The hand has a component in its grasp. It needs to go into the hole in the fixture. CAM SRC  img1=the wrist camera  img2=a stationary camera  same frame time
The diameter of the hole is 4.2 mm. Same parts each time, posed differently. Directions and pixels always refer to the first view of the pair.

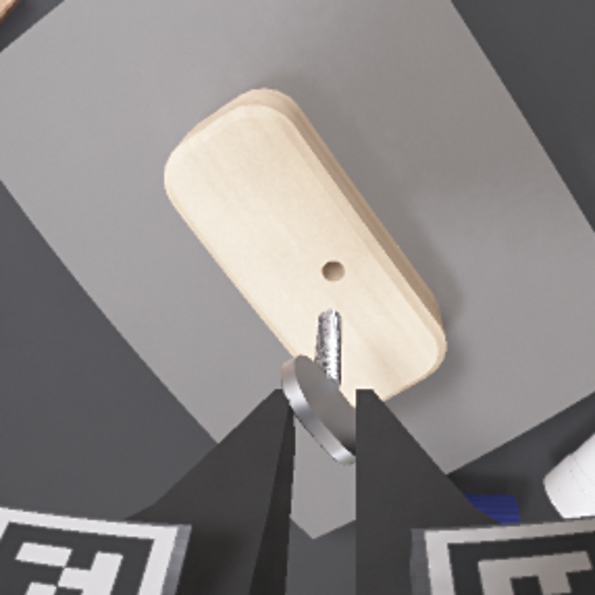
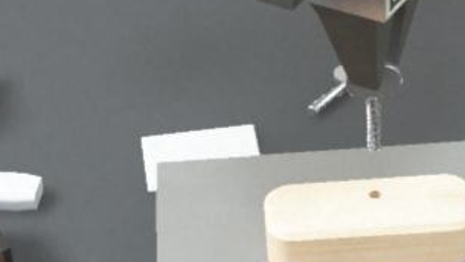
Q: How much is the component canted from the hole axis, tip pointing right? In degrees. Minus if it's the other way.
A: 0.0

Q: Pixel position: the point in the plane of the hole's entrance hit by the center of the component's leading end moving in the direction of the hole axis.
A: (333, 271)

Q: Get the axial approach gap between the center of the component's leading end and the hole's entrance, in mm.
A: 18.2

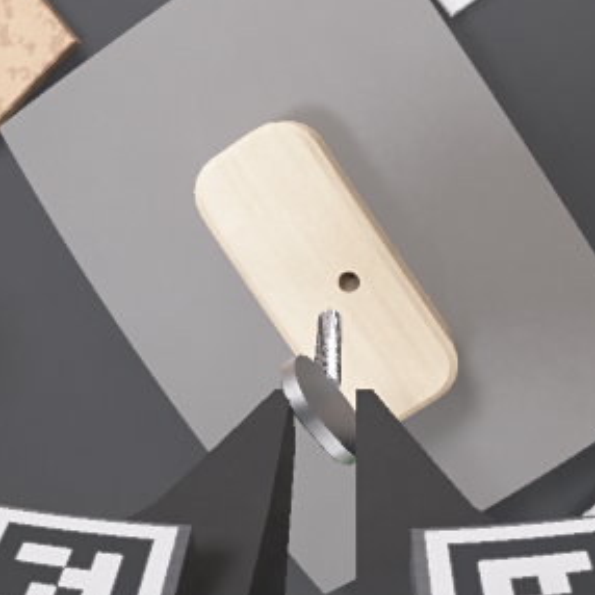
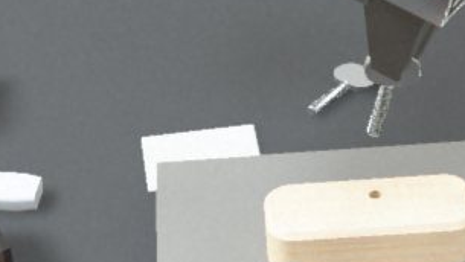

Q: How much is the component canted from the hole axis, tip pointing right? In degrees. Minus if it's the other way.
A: -2.7

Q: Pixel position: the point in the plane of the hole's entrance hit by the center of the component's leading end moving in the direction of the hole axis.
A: (341, 285)

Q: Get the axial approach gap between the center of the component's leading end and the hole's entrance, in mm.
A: 25.3

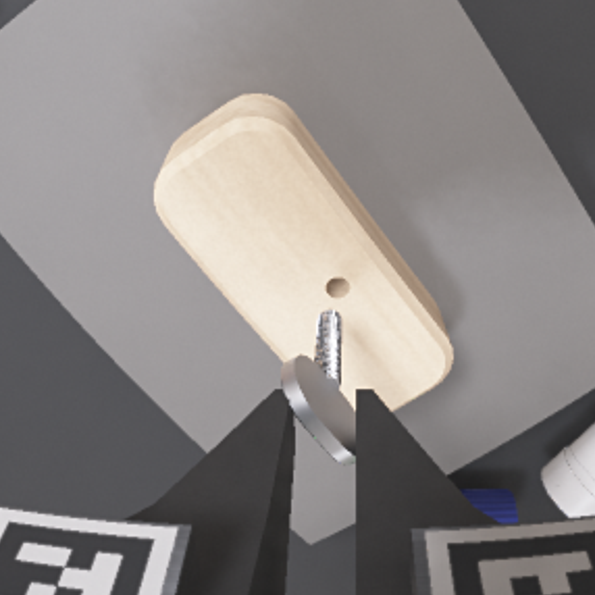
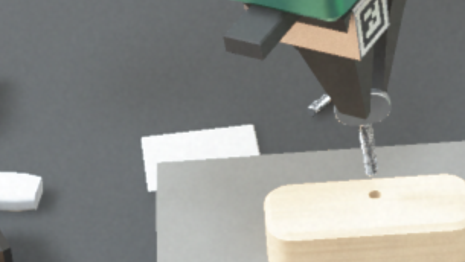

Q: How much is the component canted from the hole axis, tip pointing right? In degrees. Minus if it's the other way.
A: 4.3

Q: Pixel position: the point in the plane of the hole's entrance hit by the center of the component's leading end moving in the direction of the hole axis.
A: (327, 288)

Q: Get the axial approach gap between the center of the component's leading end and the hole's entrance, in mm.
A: 10.2

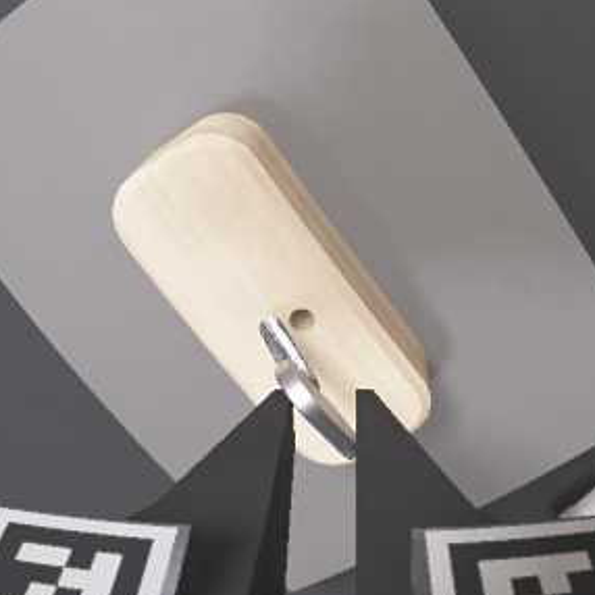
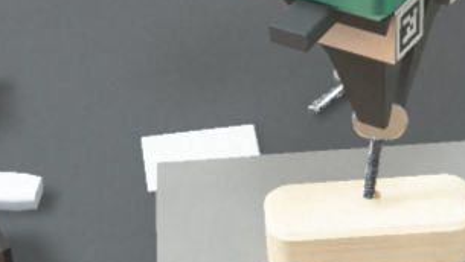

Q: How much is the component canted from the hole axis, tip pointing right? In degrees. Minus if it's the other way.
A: -20.3

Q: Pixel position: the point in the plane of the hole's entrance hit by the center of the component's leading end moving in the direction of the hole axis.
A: (272, 320)

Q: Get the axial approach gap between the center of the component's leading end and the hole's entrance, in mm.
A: 2.3

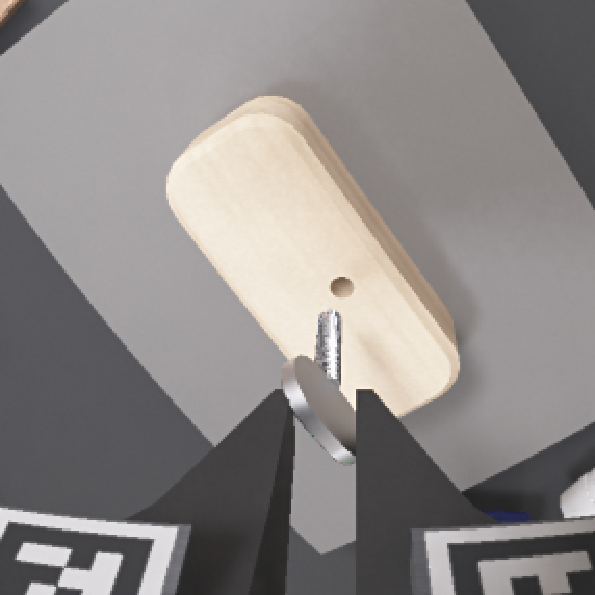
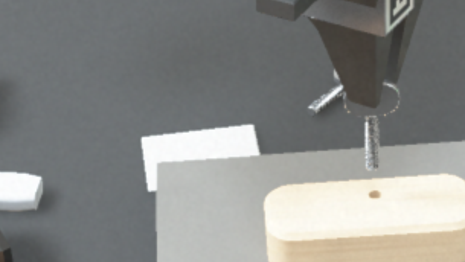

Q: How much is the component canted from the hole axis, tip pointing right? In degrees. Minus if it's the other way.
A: -1.9

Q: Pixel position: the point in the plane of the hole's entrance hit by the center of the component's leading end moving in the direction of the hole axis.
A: (334, 286)

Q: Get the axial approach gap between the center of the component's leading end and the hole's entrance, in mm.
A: 11.7

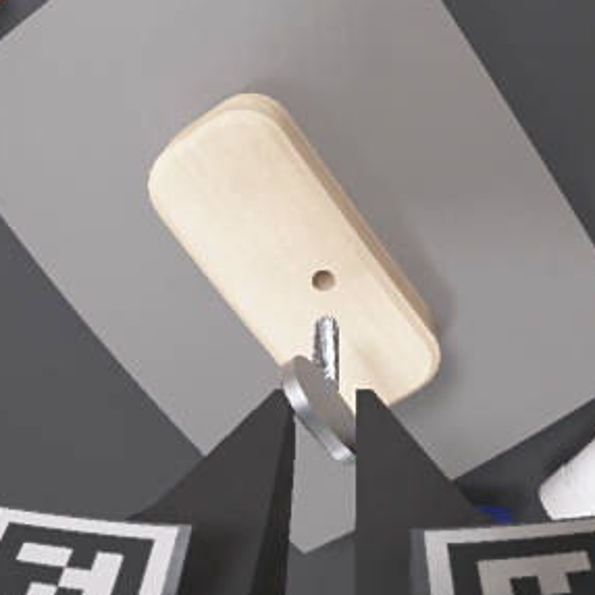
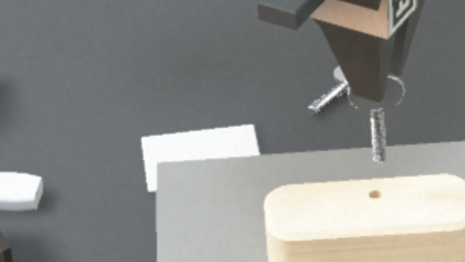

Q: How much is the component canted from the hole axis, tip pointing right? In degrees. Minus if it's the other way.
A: 0.2

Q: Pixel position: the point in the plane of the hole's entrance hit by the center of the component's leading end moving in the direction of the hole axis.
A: (327, 288)

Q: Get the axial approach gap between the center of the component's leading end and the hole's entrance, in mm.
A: 13.9
